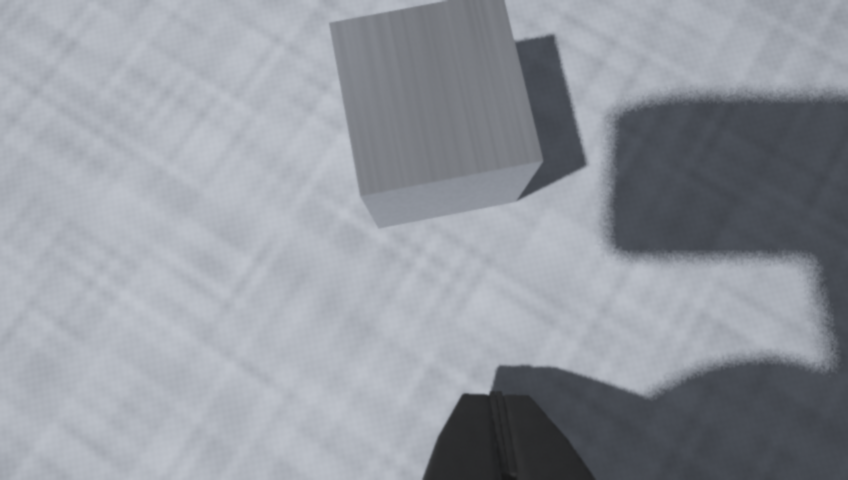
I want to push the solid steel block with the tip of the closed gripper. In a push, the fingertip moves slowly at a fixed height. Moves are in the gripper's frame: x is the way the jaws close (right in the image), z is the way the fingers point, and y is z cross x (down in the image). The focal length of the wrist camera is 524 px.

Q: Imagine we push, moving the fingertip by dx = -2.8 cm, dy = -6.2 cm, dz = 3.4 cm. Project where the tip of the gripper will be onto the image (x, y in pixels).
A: [385, 135]

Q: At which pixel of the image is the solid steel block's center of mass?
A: [433, 123]

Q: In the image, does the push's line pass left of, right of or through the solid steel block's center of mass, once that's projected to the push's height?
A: Left of it

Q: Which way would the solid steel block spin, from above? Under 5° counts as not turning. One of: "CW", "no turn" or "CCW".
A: CW
